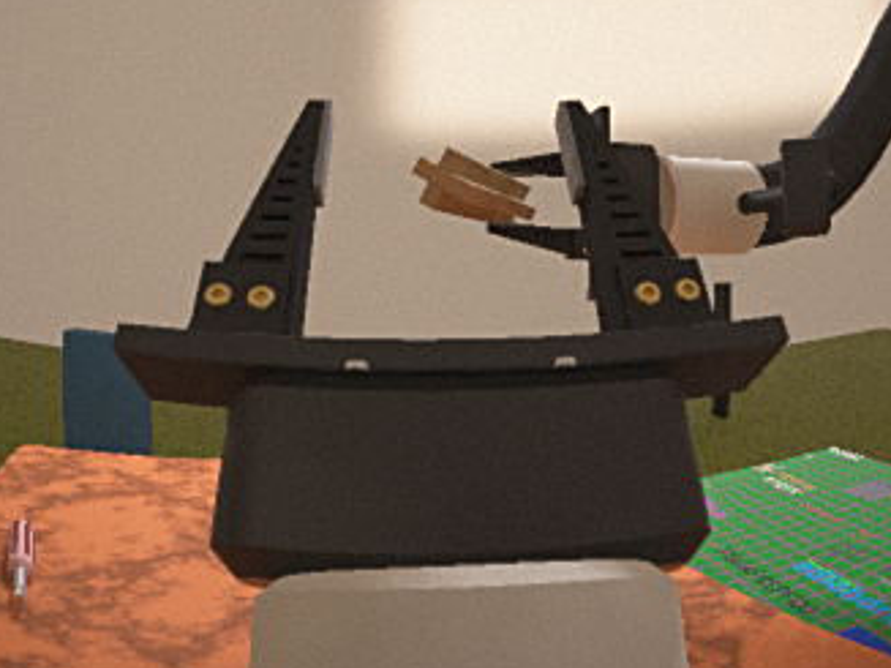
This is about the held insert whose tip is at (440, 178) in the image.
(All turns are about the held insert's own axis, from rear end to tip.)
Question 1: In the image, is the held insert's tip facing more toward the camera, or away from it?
Toward

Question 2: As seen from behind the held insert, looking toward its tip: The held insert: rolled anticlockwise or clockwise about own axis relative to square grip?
Anticlockwise

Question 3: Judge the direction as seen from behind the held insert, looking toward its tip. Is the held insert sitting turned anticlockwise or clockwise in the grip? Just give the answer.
Anticlockwise
